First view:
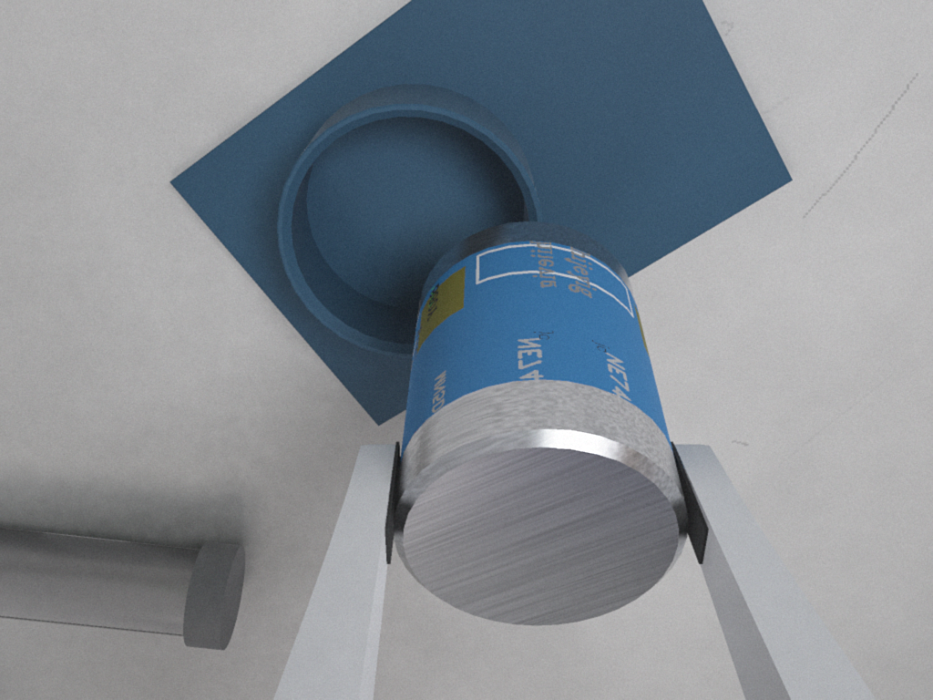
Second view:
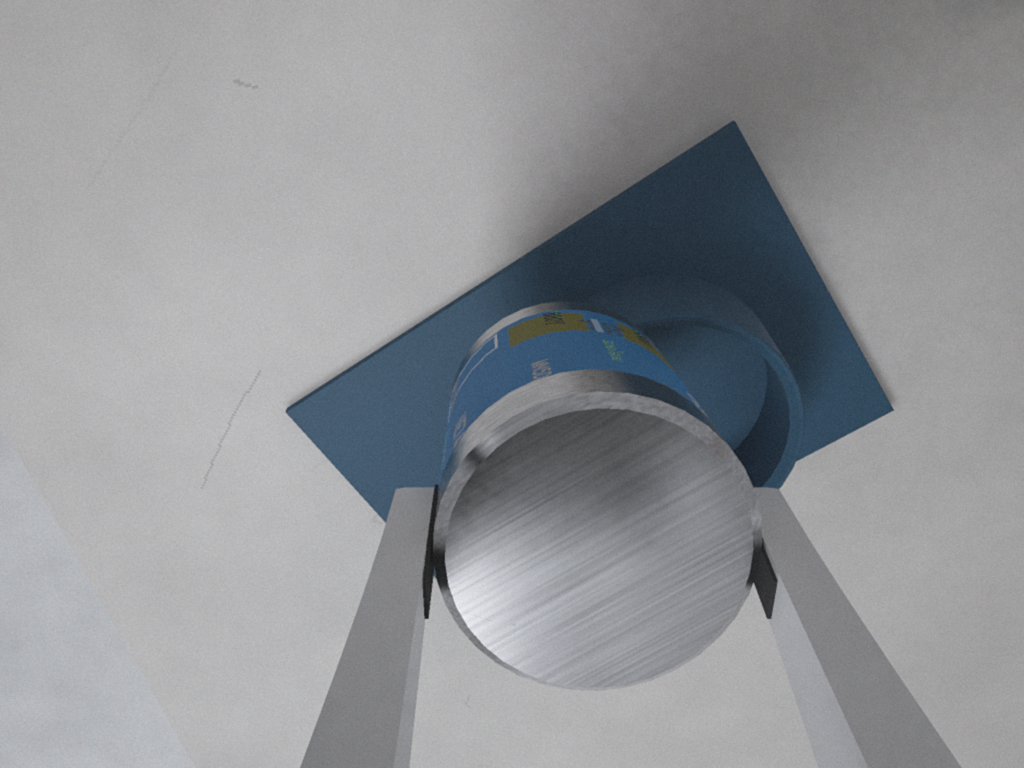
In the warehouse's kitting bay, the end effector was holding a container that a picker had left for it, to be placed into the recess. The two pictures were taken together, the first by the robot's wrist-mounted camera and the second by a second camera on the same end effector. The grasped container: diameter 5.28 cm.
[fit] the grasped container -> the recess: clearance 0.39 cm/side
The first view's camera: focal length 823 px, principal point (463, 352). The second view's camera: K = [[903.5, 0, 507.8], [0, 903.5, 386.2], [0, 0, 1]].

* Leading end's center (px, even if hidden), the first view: (525, 312)
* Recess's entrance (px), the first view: (410, 240)
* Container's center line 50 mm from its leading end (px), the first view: (534, 456)
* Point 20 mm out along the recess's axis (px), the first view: (405, 270)
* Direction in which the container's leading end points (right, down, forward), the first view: [0.03, -0.61, 0.79]
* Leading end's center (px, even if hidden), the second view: (561, 410)
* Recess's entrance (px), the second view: (671, 437)
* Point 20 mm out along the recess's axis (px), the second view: (685, 481)
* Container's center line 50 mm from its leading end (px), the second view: (584, 497)
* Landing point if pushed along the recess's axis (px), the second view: (559, 387)
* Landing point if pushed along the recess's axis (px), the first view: (522, 293)
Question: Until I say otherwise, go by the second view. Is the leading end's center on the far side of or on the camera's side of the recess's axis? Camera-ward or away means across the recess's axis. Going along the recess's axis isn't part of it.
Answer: Camera's side
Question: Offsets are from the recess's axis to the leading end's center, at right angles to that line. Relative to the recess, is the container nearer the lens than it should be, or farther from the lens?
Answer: Nearer
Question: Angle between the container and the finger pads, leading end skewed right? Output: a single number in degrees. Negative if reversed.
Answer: -1
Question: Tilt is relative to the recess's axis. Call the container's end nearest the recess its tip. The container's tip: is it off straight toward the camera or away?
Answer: Away, by 10°.
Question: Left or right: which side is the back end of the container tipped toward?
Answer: Right
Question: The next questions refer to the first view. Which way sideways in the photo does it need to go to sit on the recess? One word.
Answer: left
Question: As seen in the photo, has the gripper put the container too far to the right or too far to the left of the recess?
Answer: It has put it too far to the right.
